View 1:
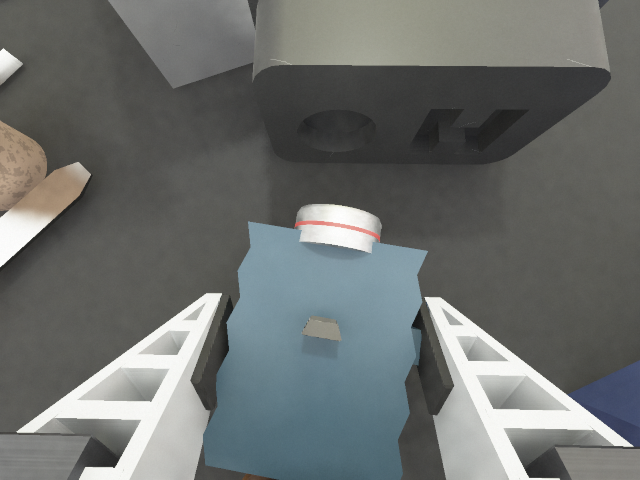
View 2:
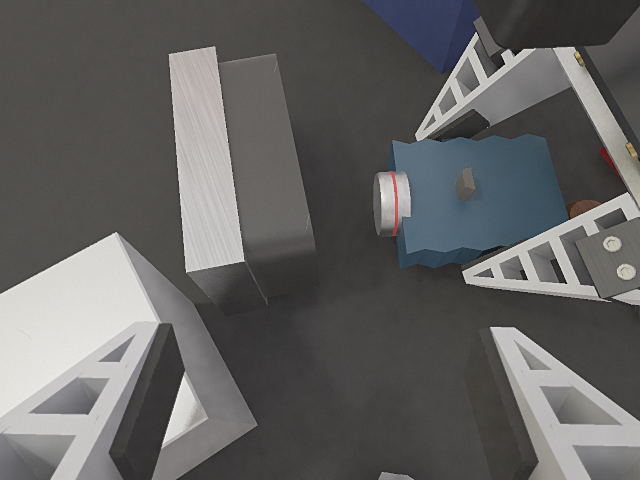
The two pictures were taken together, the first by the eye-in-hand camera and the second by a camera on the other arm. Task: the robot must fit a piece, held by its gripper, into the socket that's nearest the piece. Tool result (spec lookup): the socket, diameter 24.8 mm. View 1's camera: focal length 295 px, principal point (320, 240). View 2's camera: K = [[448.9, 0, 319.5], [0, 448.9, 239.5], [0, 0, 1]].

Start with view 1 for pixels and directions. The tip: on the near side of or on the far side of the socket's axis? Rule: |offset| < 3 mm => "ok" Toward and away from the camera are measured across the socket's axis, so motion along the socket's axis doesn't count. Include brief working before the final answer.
View 1: tip at (339, 216), socket at (337, 133)
View 2: tip at (377, 204), socket at (307, 222)
Let g be the gap along the axis, d the offset away from view 1's camera, and s the offset to the right in view 1
s ≈ 1.0 mm
In view 1 it looks 22.9 mm out along the axis: 0.87 g + 0.5 d = 22.9
In view 2 it looks 27.3 mm out along the axis: 1.0 g - 0.03 d - 0.01 s = 27.3
Solving: g = 27.3 mm, d = -1.6 mm
So: ok
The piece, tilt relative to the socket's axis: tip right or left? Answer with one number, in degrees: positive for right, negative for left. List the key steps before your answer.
Tip at (339, 216)
50 mm back along its center line: (310, 397)
If it were straight, that would be at (338, 401)
The difference has a component of 28.5 px left
At about 3.78 px/mm, that's 28.5 / 3.78 = 7.5 mm
Its back end leans asin(7.5 / 50) = 9° that way, so its tip points right
So: 9
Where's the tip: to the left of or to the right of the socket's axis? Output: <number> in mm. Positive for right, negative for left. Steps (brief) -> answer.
Tip at (339, 216), socket at (337, 133)
Gap along the axis ≈ 27.3 mm
Pushed straight in, it lands at (340, 130)
Its miss has a component of 3.1 px right
Scale that way ≈ 3.22 px/mm
Offset = 3.1 / 3.22 = 1.0 mm
So: 1.0
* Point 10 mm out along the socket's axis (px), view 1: (336, 163)
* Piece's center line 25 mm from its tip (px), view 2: (442, 201)
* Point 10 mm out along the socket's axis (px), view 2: (333, 217)
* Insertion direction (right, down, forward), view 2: [-0.98, 0.19, -0.05]
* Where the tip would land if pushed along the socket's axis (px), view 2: (307, 217)
